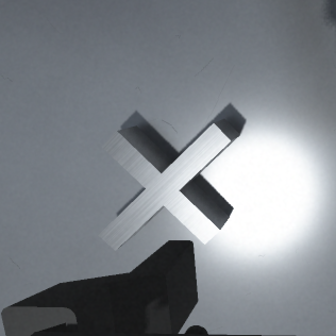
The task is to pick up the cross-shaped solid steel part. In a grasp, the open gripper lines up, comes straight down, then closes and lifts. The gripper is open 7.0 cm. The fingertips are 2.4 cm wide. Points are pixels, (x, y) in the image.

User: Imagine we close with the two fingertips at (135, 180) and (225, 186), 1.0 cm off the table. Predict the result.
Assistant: It's held firmly, and lifts cleanly.
